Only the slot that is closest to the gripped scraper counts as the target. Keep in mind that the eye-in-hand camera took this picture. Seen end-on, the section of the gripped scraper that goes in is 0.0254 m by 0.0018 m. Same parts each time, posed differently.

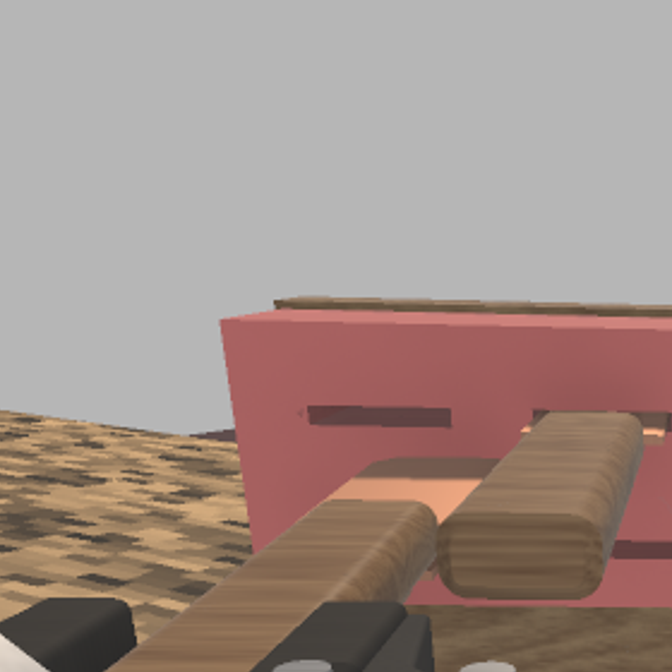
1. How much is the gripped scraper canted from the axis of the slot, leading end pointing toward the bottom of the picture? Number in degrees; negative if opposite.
-1
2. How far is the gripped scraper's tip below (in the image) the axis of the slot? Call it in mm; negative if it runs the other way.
8
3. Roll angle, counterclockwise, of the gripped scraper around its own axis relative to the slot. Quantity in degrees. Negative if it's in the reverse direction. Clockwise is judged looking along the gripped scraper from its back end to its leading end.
0
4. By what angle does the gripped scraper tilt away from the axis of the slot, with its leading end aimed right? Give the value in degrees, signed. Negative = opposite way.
-1
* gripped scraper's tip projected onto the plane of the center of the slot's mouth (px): [451, 458]

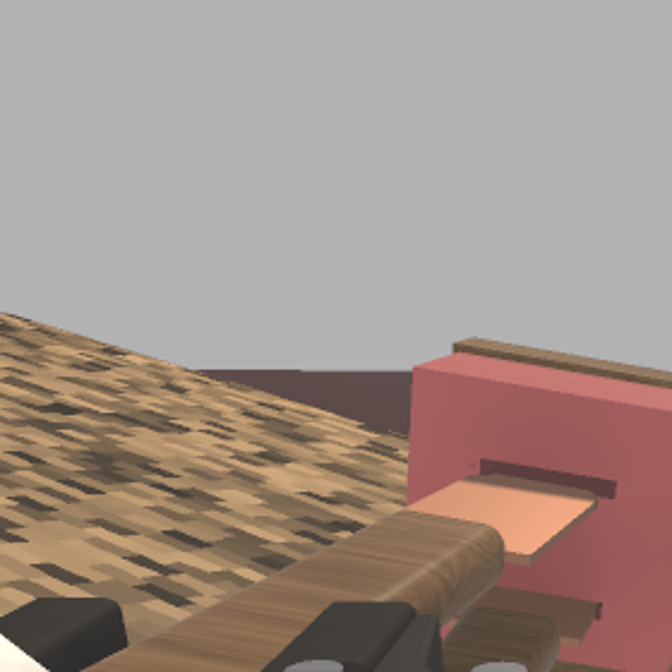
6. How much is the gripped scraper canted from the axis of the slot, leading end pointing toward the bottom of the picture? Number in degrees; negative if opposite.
1
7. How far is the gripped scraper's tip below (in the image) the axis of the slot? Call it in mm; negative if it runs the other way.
0
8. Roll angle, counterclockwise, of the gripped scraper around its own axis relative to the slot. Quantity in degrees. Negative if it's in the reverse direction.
0
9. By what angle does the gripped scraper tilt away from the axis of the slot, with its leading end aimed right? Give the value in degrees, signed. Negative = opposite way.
4
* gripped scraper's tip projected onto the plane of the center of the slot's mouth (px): [548, 480]

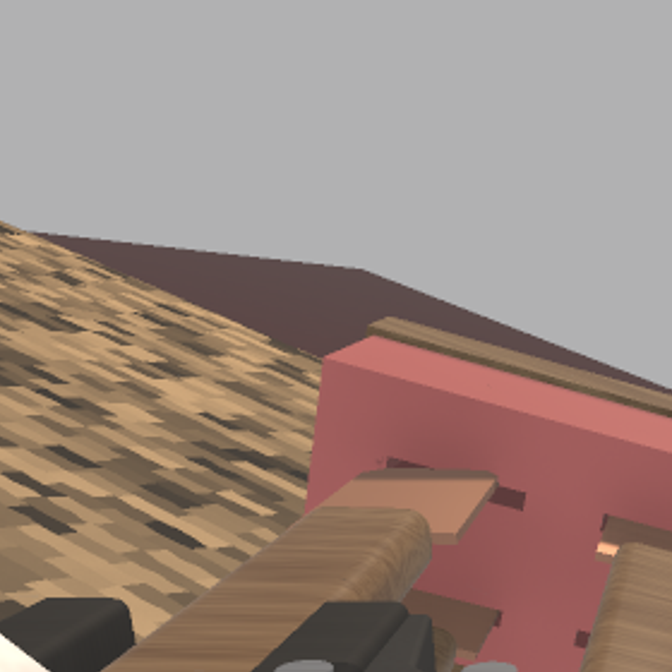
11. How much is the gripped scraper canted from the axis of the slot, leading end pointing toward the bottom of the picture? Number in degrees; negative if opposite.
2
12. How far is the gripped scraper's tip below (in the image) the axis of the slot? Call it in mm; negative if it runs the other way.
-3
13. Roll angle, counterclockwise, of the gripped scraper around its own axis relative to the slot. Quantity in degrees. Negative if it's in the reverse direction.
13
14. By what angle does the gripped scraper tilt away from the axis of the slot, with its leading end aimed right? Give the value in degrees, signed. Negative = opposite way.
-3
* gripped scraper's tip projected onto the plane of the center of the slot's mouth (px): [439, 470]
